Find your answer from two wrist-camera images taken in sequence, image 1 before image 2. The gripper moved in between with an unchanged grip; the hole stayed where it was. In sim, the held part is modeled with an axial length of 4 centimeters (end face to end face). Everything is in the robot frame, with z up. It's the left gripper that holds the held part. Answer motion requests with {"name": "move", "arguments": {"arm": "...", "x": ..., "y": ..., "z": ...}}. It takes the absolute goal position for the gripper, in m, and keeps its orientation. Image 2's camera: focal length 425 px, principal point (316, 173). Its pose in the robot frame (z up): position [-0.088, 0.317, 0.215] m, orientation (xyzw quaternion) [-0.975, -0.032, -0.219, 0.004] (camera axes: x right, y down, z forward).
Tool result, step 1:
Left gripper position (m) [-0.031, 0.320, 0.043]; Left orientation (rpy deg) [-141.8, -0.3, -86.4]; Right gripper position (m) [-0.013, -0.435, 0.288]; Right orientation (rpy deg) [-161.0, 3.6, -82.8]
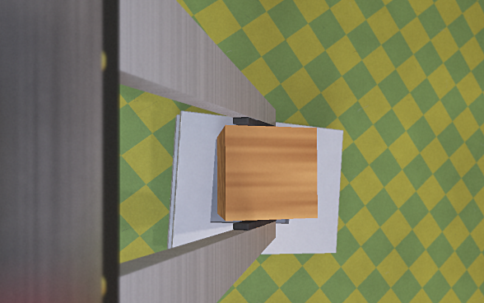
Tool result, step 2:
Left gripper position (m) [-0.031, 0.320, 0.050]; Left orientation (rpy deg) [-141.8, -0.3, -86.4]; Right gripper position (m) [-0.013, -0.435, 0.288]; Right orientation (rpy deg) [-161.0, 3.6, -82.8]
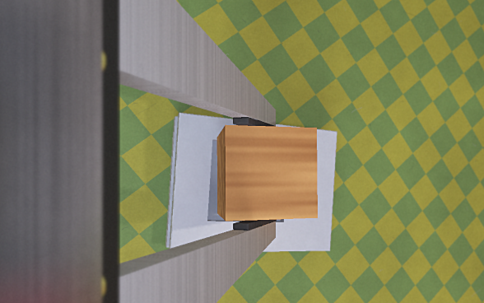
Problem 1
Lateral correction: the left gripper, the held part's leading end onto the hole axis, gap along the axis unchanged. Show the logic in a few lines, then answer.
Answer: Now at [-0.031, 0.320, 0.050]
Move by [0.001, -0.003, 0.000]
x: -0.031 + 0.001 = -0.030
y: 0.320 - 0.003 = 0.317
z: 0.050 + 0.000 = 0.050
Final answer: {"name": "move", "arguments": {"arm": "left", "x": -0.030, "y": 0.317, "z": 0.050}}
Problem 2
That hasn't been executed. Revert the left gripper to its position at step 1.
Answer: {"name": "move", "arguments": {"arm": "left", "x": -0.031, "y": 0.320, "z": 0.043}}
